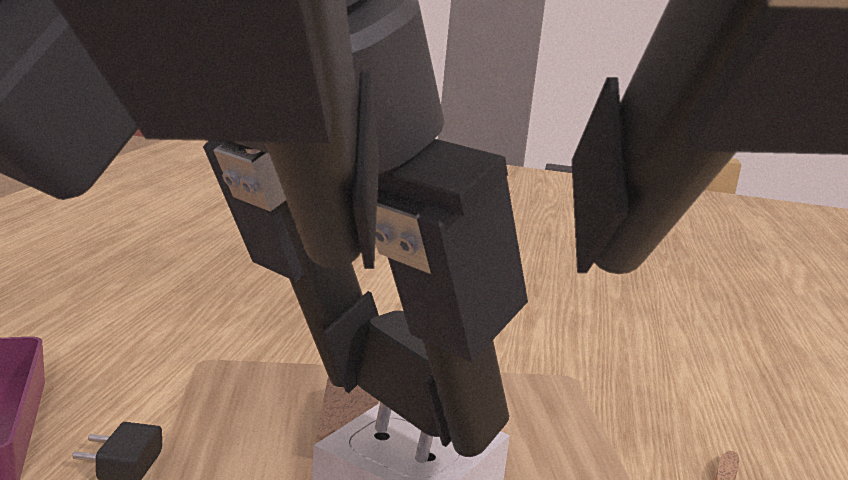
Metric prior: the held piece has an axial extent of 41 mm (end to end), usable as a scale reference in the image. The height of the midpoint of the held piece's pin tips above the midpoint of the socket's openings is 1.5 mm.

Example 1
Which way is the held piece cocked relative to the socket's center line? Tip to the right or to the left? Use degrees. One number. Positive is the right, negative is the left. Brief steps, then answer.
Tip at (400, 444)
30 mm back along its center line: (417, 368)
If it were straight, that would be at (407, 364)
The difference has a component of 10.2 px to the right
At about 3.08 px/mm, that's 10.2 / 3.08 = 3.3 mm
Its upper end leans asin(3.3 / 30) = 6° that way, so its tip points to the left
Final answer: -6
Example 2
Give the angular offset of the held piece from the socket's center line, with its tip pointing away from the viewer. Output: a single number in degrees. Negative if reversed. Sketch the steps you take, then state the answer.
If it were straight, the held piece would be seen about 58° from end-on
It's seen about 54° from end-on
Its upper end leans 58 - 54 = 4° toward the viewer, so its tip points away from the viewer
Final answer: 4
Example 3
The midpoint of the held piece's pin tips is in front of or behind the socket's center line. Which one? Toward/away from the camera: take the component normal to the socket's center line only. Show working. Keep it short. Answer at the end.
Tip at (400, 444), socket at (404, 446)
Gap along the axis ≈ 1.5 mm
Pushed straight in, it lands at (400, 448)
Its miss has a component of 2.8 px toward the viewer
Scale that way ≈ 1.64 px/mm
Offset = 2.8 / 1.64 = 1.7 mm
Final answer: in front
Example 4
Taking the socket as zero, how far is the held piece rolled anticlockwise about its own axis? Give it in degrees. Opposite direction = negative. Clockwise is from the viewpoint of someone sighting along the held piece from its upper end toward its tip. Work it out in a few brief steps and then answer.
Across its tip, its midline runs from (376, 426) to (425, 463)
Matched to the socket, that would run from (373, 428) to (428, 461)
So it's rolled about 8° clockwise
Final answer: -8
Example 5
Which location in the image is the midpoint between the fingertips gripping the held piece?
(414, 395)
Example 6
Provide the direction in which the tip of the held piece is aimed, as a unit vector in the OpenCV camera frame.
[-0.20, 0.91, 0.37]
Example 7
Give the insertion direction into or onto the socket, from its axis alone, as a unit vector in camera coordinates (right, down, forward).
[-0.09, 0.95, 0.31]
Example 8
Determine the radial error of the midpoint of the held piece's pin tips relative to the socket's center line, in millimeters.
2.2
